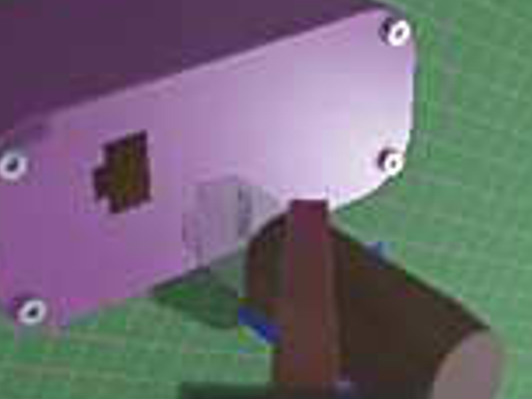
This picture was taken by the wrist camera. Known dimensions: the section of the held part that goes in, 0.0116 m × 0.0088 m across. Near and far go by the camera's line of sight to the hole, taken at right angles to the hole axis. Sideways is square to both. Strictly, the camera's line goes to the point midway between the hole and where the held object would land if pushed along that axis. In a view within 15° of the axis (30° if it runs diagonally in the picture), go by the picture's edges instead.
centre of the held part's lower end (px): (215, 216)
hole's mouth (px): (128, 173)
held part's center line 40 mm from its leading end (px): (414, 351)
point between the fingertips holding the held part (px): (306, 269)
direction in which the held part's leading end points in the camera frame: [-0.63, -0.27, 0.73]
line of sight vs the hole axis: 41°
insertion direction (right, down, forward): [-0.63, -0.33, 0.70]
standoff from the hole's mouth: 16.3 mm
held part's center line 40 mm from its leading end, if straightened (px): (414, 367)
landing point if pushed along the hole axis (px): (151, 167)
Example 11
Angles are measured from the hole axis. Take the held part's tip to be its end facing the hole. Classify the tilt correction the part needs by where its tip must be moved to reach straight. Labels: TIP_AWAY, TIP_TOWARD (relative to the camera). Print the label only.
TIP_TOWARD
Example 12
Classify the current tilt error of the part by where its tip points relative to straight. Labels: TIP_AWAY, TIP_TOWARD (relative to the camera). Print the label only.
TIP_AWAY
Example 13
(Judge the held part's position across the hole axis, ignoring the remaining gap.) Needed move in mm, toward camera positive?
2.9 mm
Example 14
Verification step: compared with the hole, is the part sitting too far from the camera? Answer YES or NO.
YES
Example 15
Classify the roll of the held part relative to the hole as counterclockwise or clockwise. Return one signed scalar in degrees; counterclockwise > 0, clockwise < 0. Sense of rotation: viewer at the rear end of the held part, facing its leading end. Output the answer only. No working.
-4
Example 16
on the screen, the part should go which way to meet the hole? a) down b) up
a
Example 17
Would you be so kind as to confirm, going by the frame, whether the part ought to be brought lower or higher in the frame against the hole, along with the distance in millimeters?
Lower, 2.8 mm
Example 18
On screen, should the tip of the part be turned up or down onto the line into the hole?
up
